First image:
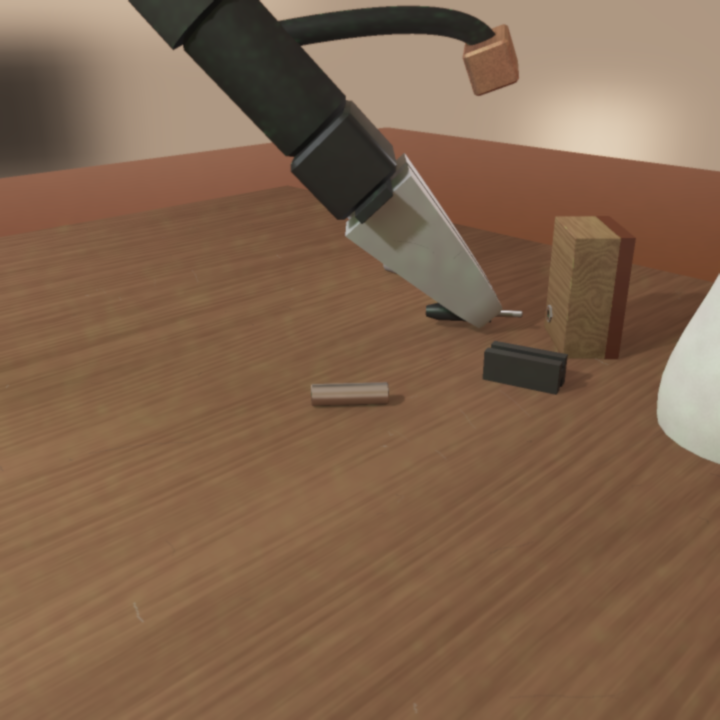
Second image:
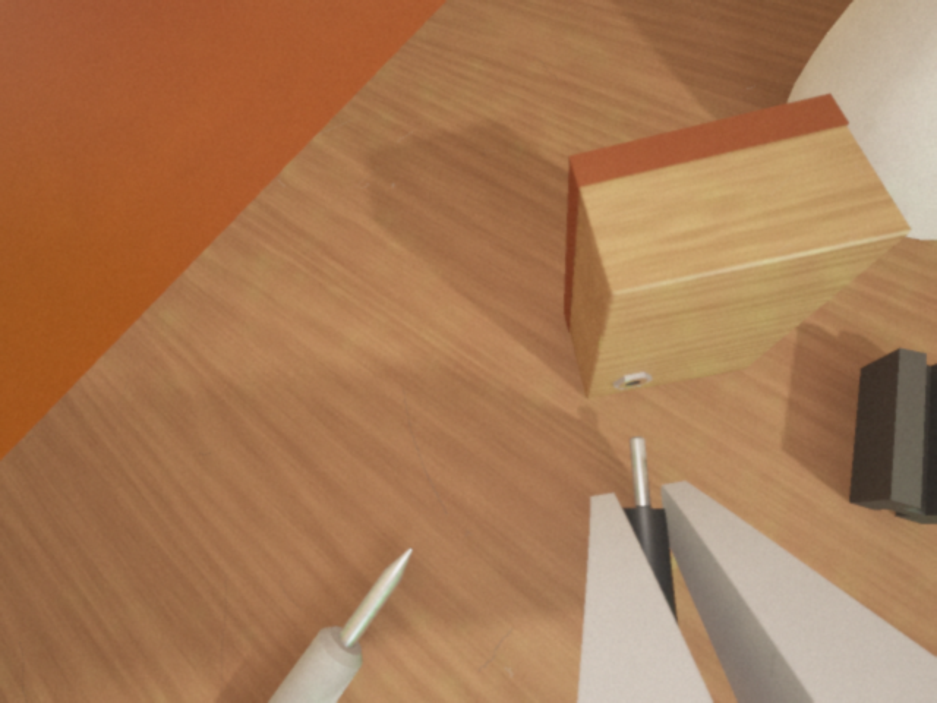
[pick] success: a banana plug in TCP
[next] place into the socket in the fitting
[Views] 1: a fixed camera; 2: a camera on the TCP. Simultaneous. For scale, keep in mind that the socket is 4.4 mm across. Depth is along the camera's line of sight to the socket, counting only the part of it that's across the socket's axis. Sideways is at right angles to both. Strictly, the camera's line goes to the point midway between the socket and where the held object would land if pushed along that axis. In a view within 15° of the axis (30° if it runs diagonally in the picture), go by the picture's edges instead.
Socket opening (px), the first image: (548, 313)
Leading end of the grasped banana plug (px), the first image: (522, 314)
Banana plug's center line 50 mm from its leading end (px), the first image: (437, 311)
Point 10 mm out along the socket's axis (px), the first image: (531, 313)
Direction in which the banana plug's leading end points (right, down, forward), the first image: [0.98, 0.05, -0.17]
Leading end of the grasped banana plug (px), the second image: (636, 437)
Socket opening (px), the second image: (632, 383)
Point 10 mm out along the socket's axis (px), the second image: (643, 418)
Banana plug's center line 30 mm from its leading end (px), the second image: (647, 559)
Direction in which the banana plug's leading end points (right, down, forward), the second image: [0.02, -0.95, 0.33]
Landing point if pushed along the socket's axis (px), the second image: (622, 386)
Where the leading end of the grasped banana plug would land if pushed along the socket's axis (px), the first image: (547, 314)

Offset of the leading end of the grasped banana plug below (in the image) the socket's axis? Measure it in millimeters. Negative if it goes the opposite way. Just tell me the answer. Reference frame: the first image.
0

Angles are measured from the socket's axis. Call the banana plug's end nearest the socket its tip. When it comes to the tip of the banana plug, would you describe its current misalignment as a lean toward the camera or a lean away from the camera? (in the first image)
Toward

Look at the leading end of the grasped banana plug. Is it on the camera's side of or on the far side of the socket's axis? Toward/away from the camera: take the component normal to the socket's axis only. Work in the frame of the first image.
Far side

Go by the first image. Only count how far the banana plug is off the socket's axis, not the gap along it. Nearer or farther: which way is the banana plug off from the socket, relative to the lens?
Farther

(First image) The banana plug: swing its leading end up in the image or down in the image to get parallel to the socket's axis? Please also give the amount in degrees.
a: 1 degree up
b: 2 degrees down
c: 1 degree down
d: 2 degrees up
d

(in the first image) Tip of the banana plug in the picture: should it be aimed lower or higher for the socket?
higher

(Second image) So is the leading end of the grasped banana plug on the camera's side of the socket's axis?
No

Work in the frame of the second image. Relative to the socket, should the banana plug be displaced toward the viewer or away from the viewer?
Toward the viewer
